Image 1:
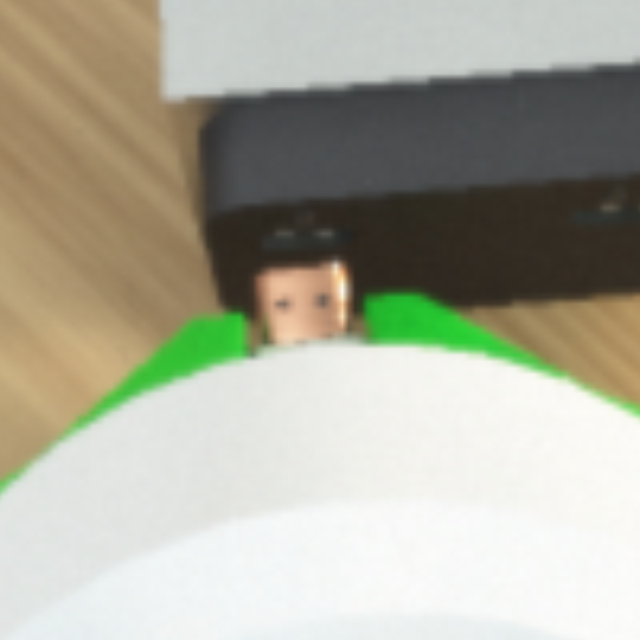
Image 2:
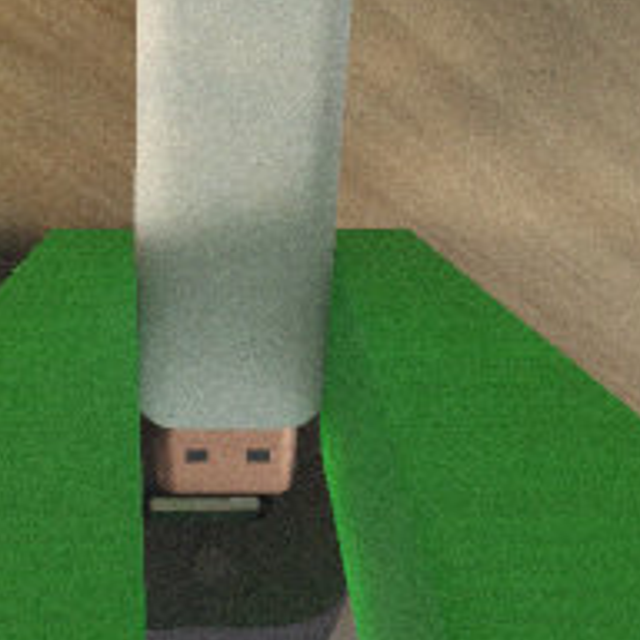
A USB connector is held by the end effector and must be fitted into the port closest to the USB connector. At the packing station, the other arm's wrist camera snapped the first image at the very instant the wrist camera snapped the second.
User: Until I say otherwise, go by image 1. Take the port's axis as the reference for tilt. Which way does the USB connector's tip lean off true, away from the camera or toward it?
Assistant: Toward

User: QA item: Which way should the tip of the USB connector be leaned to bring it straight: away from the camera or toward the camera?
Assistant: The tip should be leaned 20° away from the camera.

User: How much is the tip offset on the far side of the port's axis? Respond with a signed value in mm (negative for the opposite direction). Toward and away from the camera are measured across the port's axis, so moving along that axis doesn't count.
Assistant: 0.1

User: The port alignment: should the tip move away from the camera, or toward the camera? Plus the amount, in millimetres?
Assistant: toward, 0.1 mm

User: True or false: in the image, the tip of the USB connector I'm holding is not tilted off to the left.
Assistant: False
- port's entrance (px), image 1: (307, 239)
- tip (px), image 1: (299, 268)
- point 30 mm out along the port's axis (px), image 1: (322, 539)
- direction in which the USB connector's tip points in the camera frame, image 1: [-0.12, -0.99, 0.12]
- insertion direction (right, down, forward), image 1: [-0.07, -0.89, 0.45]
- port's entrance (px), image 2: (205, 499)
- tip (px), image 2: (225, 479)
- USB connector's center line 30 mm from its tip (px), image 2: (240, 84)
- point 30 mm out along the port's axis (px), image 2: (262, 266)
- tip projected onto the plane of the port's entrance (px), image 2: (220, 498)
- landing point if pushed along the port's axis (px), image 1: (298, 240)

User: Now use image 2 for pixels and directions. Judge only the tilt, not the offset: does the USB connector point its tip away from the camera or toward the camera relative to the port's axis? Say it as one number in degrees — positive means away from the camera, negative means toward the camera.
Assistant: -19

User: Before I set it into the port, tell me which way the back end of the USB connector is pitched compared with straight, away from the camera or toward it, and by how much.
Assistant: Away from the camera by 19°

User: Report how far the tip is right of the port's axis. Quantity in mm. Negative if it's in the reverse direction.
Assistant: 0.8

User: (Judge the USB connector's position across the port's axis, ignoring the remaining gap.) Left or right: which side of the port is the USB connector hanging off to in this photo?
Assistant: right
